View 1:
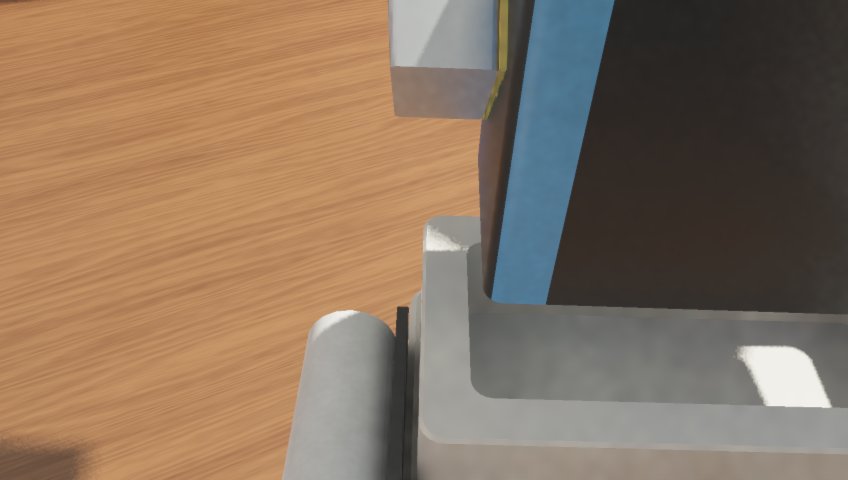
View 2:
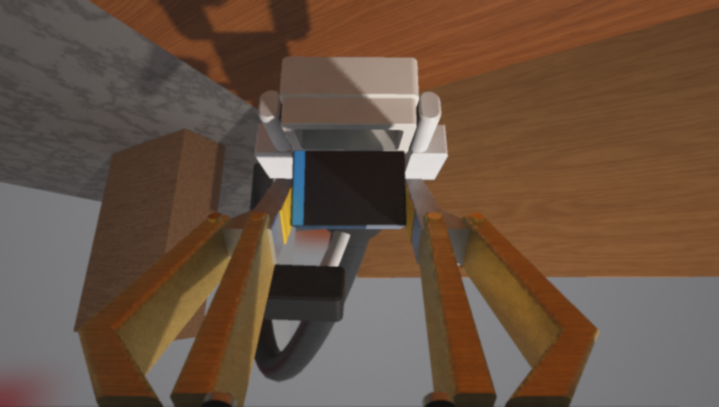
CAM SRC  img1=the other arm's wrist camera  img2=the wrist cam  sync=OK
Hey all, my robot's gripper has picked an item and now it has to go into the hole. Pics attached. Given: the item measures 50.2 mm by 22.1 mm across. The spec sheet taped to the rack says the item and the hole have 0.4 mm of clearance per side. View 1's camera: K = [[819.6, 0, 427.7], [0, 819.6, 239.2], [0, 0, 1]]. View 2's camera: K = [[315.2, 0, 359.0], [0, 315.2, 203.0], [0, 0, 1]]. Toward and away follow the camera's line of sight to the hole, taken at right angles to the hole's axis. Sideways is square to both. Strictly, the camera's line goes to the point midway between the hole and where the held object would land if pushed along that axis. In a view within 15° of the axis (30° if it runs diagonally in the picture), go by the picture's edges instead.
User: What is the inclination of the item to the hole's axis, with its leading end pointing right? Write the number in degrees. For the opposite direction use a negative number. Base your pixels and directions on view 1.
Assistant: -3
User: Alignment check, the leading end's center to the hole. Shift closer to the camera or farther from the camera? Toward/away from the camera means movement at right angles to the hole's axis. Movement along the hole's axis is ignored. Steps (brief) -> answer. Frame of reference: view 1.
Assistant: View 1: leading end at (723, 227), hole at (703, 318)
View 2: leading end at (349, 157), hole at (349, 140)
Let g be the gap along the axis, d the offset away from view 1's camera, and s the offset to the right in view 1
s ≈ -1.2 mm
In view 1 it looks 9.5 mm out along the axis: 0.73 g + 0.69 d + 0.01 s = 9.5
In view 2 it looks 8.0 mm out along the axis: 0.9 g - 0.39 d + 0.18 s = 8.0
Solving: g = 10.4 mm, d = 2.8 mm
Answer: Closer
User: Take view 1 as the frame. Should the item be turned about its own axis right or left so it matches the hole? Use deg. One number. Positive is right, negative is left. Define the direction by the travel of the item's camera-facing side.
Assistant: 0
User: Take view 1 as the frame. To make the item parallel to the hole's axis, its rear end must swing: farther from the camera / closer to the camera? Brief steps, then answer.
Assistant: If it were straight, the item would be seen about 53° from end-on
It's seen about 48° from end-on
Its rear end leans 53 - 48 = 5° closer to the camera, so its leading end points farther from the camera
Answer: Farther
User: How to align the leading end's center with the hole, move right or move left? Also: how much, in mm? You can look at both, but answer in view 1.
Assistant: Right, 1.2 mm
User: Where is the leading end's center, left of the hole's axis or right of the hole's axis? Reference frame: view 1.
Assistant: Left
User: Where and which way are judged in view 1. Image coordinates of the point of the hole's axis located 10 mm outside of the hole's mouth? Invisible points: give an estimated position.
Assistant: (728, 250)
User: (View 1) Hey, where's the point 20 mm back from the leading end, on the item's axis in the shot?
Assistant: (793, 66)
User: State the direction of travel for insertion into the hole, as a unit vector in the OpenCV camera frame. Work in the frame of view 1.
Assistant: [-0.03, 0.75, 0.67]
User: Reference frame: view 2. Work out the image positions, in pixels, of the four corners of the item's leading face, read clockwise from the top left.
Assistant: (291, 150), (405, 150), (399, 163), (301, 163)
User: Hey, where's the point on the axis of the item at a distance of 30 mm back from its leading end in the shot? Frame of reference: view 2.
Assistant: (349, 220)
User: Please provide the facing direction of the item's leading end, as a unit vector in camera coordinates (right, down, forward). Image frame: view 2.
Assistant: [0.00, -0.99, 0.14]
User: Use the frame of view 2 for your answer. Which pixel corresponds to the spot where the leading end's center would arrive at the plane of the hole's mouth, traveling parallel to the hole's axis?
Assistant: (349, 137)
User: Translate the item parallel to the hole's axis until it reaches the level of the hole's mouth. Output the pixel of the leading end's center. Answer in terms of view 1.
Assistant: (698, 297)
